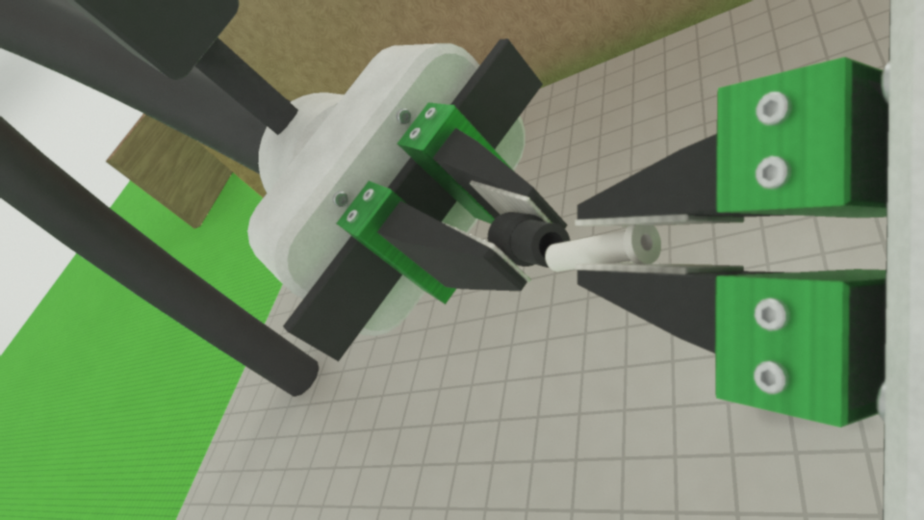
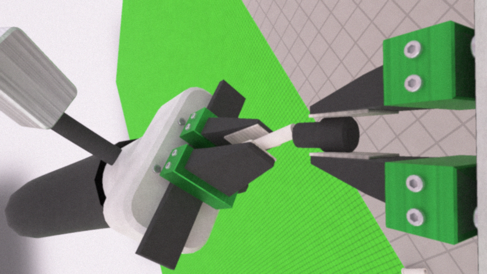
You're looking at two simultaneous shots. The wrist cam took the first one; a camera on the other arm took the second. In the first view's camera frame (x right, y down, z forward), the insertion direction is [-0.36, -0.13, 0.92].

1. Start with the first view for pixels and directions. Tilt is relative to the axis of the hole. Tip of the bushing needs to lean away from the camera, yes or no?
Yes
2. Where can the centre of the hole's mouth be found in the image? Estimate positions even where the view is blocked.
[551, 245]
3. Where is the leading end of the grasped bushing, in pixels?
[556, 257]
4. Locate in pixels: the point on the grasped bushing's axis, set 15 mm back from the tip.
[602, 249]
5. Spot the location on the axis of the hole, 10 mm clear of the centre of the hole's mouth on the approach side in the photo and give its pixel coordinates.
[573, 250]
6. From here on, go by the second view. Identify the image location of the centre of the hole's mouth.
[299, 135]
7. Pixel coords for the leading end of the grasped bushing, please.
[295, 130]
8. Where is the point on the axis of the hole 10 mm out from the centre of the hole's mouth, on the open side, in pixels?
[280, 135]
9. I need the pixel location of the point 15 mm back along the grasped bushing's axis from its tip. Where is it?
[270, 140]
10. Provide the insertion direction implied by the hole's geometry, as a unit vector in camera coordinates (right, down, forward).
[0.73, -0.01, -0.68]
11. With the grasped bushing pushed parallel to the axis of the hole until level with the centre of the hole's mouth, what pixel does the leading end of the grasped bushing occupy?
[300, 130]
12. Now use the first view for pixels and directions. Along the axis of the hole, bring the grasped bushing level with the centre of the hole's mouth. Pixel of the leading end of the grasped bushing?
[550, 256]
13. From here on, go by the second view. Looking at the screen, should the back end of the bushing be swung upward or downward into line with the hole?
upward
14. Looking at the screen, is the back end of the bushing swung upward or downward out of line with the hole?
downward
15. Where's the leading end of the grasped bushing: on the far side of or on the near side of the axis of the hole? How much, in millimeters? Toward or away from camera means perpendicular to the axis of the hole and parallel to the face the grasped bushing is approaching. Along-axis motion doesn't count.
1.4 mm to the far side
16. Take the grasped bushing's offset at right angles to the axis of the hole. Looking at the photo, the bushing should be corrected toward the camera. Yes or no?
Yes
